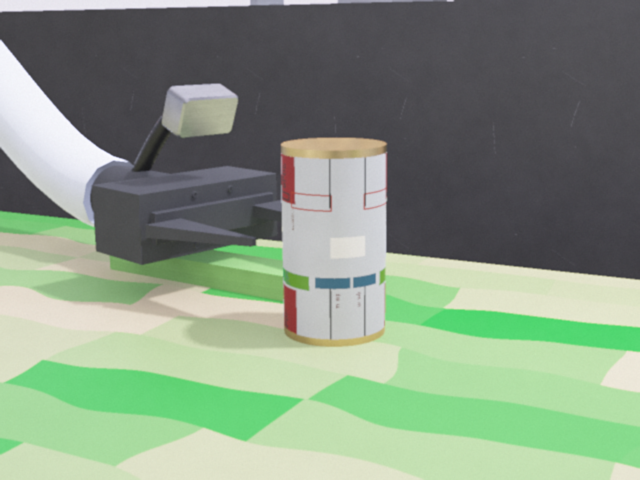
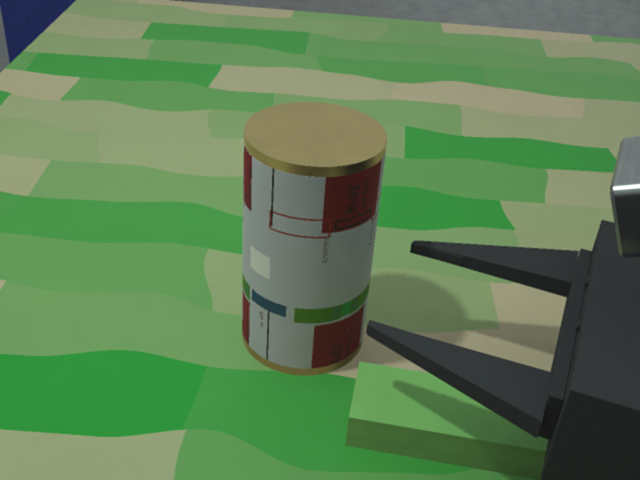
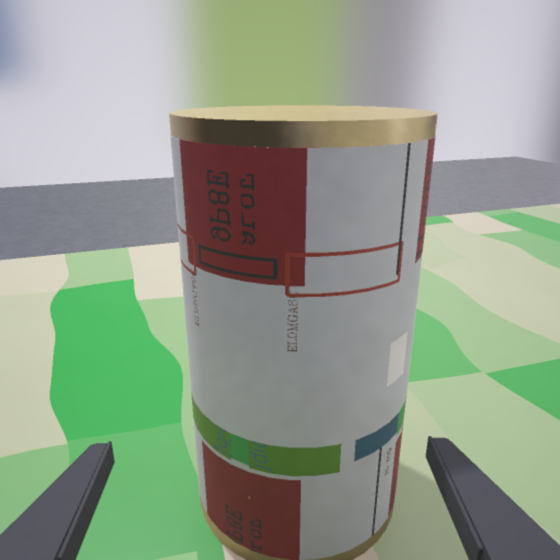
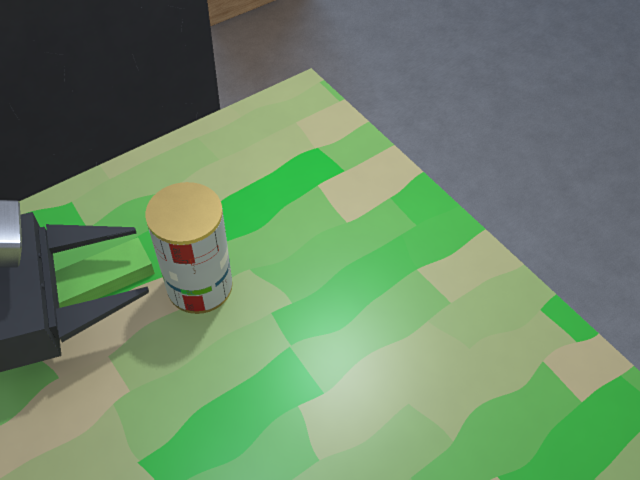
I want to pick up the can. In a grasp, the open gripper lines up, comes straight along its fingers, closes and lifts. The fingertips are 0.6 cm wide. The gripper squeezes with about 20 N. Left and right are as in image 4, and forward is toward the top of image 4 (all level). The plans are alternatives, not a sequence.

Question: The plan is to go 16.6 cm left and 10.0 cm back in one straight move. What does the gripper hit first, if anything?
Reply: Nothing

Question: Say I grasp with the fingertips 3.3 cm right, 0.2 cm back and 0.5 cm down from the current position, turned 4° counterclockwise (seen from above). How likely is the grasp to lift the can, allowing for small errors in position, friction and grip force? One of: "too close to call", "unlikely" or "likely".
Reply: too close to call
